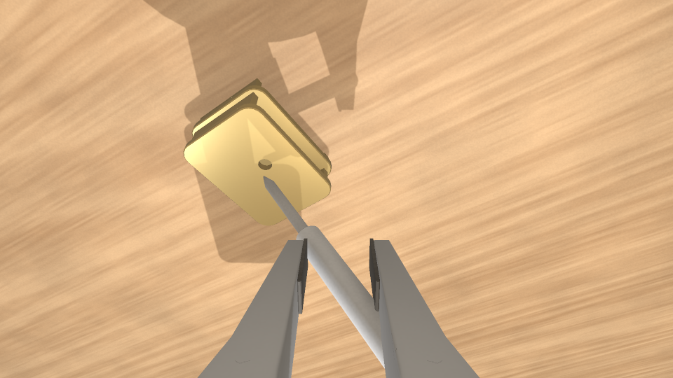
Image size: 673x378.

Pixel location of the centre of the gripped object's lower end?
(263, 176)
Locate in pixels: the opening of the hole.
(265, 164)
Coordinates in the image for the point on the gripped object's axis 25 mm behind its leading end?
(290, 212)
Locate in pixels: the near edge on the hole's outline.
(266, 159)
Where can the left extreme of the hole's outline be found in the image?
(258, 163)
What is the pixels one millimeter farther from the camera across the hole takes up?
1.9
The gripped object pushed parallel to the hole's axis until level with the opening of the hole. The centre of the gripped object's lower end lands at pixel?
(266, 164)
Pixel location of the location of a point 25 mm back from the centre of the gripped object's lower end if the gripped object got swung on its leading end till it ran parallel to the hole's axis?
(255, 221)
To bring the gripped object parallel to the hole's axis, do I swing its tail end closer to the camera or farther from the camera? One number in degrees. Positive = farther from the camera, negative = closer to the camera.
+10.3
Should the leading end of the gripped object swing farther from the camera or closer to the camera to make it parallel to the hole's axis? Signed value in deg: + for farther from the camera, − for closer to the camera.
-10.3
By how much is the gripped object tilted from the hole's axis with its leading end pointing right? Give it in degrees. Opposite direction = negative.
-28.0
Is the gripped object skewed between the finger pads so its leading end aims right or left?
left
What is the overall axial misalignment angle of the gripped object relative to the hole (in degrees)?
29.7
